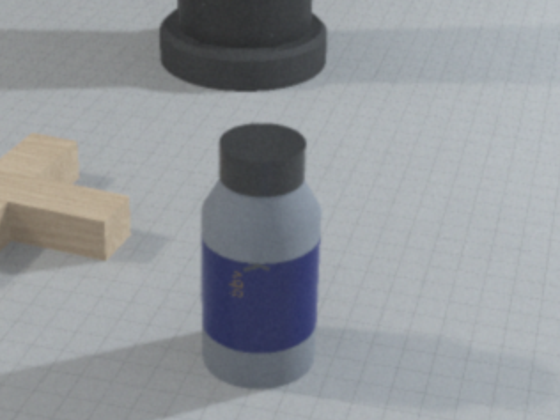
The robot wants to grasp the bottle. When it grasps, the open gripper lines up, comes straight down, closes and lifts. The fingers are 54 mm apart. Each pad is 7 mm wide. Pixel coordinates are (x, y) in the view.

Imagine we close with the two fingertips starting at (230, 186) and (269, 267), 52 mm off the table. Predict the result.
It's held firmly, and lifts cleanly.
